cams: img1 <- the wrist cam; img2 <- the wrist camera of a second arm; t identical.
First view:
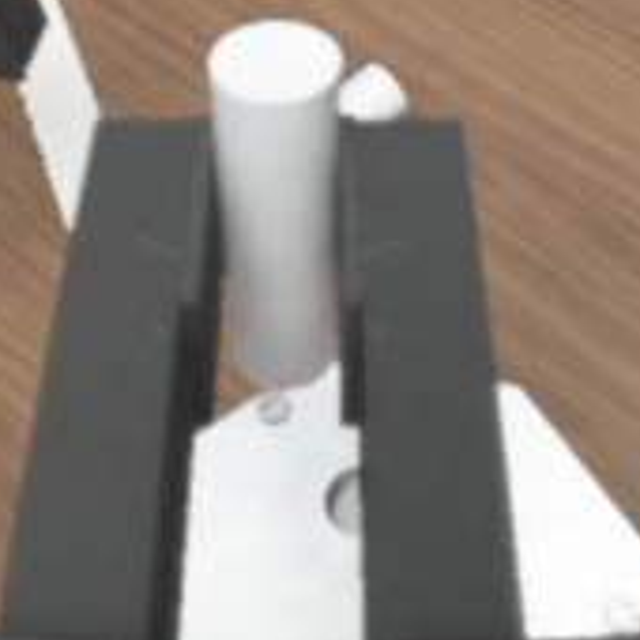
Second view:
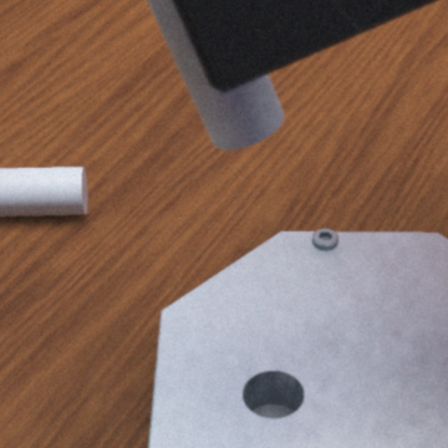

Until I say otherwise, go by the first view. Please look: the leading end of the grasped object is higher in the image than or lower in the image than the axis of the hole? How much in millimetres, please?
higher, 5.7 mm
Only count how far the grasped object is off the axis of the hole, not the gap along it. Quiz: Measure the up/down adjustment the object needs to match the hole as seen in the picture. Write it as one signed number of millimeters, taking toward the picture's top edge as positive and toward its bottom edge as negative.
-5.7 mm
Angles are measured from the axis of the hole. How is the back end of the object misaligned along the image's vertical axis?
Tilted up
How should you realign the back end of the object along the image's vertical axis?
Tilt it down
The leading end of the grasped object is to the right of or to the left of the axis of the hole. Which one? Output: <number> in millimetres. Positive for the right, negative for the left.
-0.1
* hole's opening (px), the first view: [360, 501]
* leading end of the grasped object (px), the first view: [284, 349]
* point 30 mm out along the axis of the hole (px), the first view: [335, 466]
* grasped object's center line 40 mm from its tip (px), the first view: [276, 110]
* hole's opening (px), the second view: [273, 394]
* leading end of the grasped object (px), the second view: [247, 126]
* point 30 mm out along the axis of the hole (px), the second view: [275, 298]
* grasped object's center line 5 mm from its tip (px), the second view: [237, 101]
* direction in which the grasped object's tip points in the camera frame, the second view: [0.32, 0.72, 0.61]
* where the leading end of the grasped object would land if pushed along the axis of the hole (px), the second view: [248, 398]
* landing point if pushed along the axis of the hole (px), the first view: [359, 472]
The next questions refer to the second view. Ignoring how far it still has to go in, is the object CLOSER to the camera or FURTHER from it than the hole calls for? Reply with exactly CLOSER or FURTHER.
CLOSER
